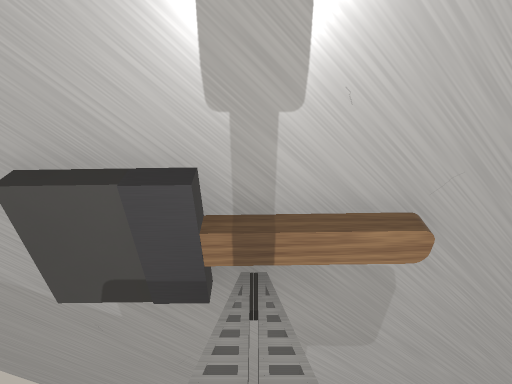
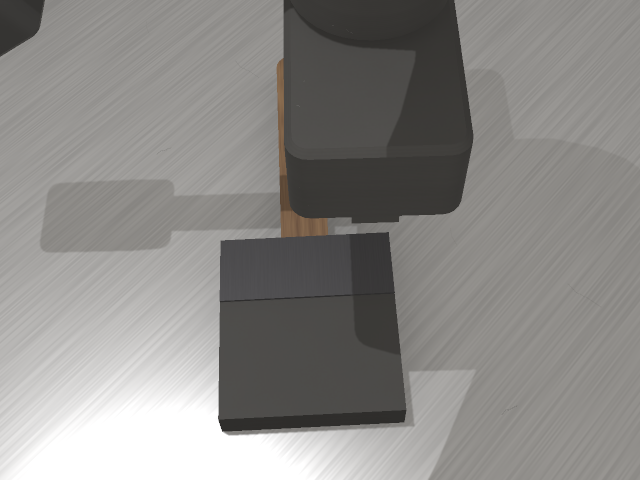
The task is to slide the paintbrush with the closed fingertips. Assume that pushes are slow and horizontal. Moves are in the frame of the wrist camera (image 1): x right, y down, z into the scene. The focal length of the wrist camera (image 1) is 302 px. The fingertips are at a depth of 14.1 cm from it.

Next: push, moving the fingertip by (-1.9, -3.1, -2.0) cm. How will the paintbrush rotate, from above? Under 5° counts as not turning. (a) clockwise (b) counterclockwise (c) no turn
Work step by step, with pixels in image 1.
The push goes from (253, 277) to (206, 215).
In image 1, it goes mostly up.
The center of mass is at (183, 241).
The push's line passes right of the center of mass.
Pushing up, right of the center of mass, turns it counterclockwise.
Answer: b

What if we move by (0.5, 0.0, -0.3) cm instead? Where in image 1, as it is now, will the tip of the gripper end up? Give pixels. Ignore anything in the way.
(265, 279)
